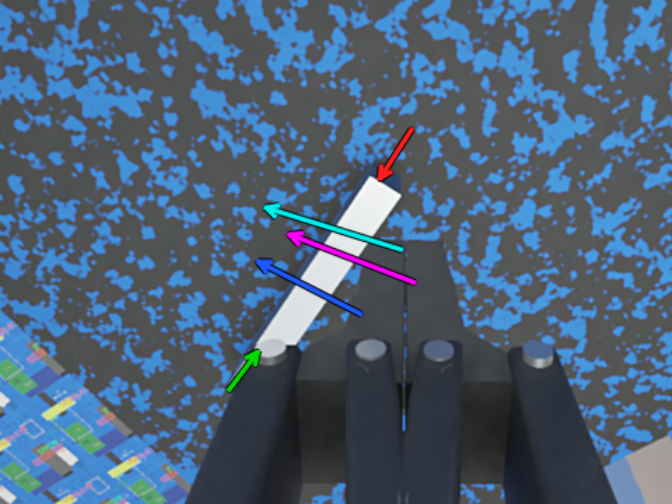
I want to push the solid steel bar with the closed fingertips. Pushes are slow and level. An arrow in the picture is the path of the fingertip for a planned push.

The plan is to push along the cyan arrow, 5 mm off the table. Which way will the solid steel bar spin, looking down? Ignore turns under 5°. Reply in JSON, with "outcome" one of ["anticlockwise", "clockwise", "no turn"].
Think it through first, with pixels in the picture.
The push goes from (401, 249) to (265, 207).
In the picture, it goes mostly left.
The center of mass is at (313, 283). Projected to the push's height, it's at (315, 275).
The push's line passes above the center of mass.
Pushing left, above the center of mass, turns it counterclockwise.
Answer: {"outcome": "anticlockwise"}
